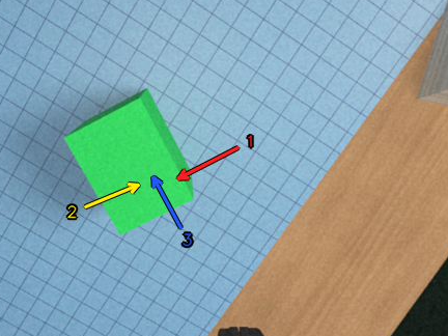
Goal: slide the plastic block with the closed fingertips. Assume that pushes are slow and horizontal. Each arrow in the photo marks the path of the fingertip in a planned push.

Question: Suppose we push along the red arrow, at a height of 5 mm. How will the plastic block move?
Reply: It slides, and turns clockwise by about 25° (seen from above).
